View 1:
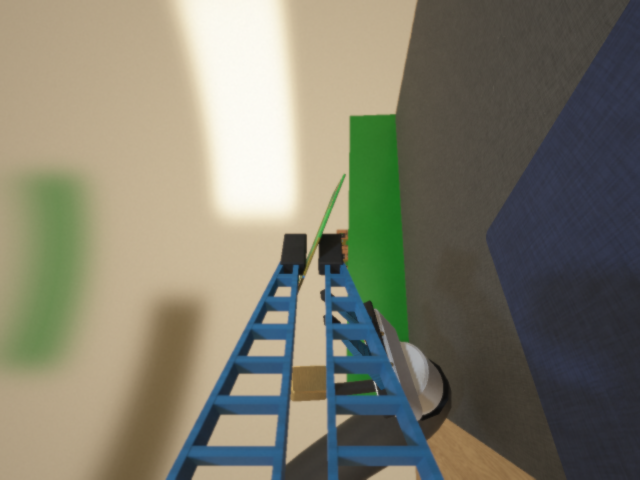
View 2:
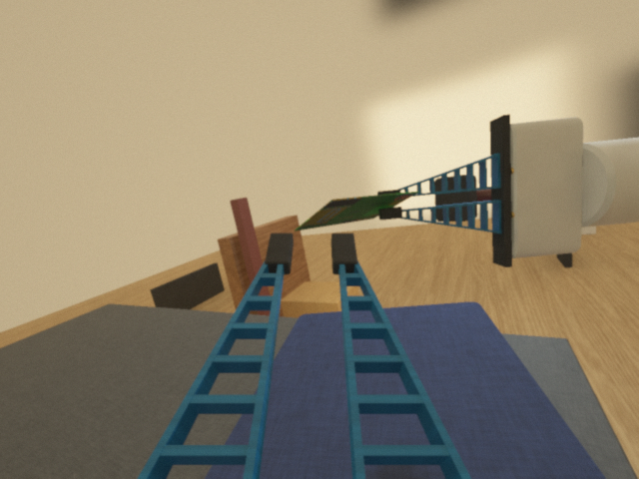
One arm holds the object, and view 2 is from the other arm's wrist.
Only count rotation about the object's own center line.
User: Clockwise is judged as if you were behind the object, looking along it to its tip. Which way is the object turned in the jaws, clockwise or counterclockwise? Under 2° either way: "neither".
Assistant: clockwise
